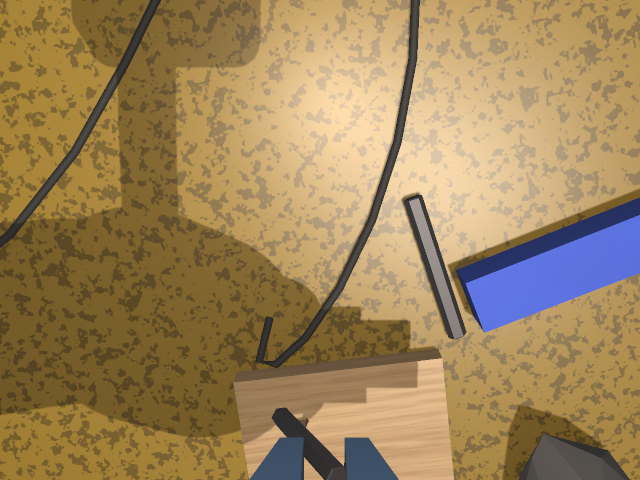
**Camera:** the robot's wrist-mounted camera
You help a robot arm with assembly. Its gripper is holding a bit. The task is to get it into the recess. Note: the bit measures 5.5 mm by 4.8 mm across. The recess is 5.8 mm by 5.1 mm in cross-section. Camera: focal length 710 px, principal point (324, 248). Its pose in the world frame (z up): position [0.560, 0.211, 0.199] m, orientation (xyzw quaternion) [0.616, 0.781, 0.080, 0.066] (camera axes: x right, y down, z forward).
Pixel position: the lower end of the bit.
(280, 416)
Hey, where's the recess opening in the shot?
(299, 421)
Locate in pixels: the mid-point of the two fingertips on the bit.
(324, 455)
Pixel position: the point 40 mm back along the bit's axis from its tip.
(333, 473)
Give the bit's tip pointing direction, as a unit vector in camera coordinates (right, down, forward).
[-0.35, -0.09, 0.93]
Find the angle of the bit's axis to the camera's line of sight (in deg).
25°
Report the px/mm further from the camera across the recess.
3.2
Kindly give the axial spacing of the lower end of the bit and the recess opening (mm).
11.7 mm
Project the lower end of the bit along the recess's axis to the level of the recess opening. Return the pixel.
(283, 398)
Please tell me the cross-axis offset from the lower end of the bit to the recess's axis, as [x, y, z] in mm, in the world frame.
[6.1, 6.0, 0.0]
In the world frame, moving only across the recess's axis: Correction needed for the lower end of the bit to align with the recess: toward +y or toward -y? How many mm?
+y, 6.0 mm
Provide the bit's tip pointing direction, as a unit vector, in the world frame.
[0.18, -0.32, -0.93]
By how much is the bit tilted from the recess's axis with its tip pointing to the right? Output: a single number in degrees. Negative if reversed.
-20
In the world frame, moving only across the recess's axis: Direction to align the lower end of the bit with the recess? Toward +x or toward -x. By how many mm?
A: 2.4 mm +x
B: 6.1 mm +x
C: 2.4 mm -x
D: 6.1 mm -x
B
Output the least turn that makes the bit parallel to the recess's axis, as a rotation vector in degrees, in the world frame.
[19, 11, 0]
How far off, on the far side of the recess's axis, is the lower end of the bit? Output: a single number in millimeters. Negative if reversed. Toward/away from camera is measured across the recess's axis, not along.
-6.8
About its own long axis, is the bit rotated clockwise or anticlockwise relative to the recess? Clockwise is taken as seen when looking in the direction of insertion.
clockwise
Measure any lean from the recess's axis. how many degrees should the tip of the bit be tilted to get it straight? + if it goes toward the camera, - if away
+9°
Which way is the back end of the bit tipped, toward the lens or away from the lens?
Toward the lens
